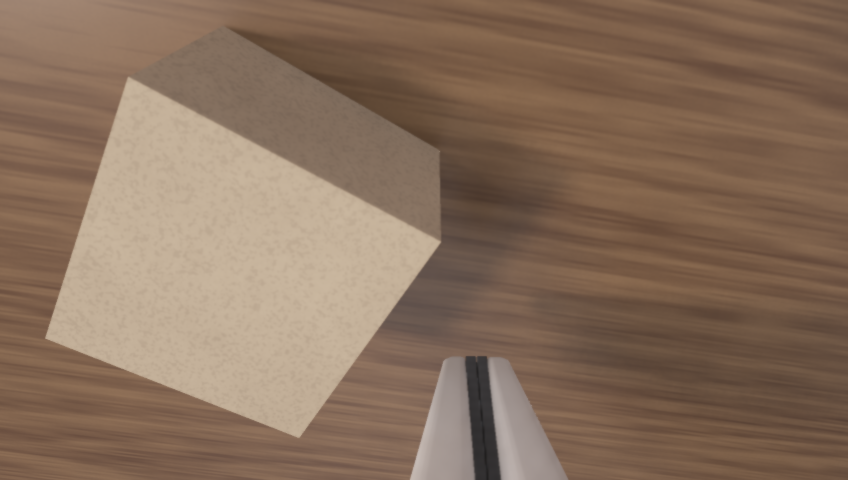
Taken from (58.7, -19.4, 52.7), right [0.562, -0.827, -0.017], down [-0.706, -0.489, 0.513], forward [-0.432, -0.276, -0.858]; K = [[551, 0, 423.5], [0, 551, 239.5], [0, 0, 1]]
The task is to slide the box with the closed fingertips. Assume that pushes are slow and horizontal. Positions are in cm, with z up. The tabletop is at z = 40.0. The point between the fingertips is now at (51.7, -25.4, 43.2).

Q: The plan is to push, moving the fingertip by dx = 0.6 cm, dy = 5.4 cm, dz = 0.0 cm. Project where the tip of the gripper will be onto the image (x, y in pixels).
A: (277, 231)

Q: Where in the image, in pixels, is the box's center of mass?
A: (261, 234)

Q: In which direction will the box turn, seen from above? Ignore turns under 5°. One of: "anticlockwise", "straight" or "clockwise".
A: anticlockwise
